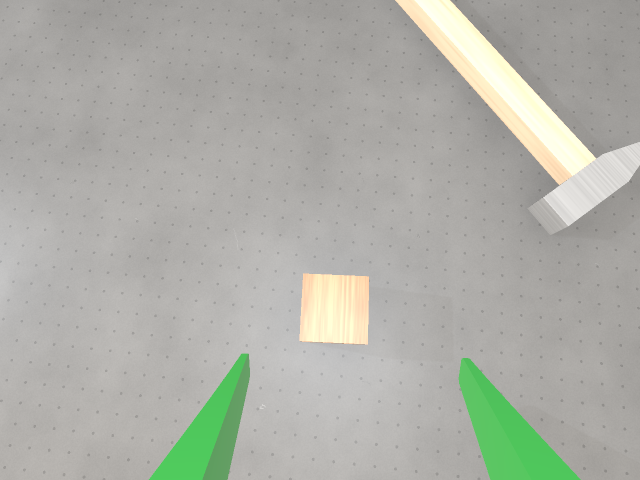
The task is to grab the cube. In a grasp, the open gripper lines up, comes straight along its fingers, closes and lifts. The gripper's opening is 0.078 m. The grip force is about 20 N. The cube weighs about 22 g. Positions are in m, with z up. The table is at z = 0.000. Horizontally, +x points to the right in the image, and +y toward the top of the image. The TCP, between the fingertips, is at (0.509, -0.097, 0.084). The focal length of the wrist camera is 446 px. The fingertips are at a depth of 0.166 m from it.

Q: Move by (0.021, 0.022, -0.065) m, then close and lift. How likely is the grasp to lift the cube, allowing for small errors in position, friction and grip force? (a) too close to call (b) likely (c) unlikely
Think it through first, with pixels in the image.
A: Open fingertips: (311, 316) and (460, 319)
Their height above the table: 0.019 m
Way in: a finger hits the cube at (309, 341).
Answer: c
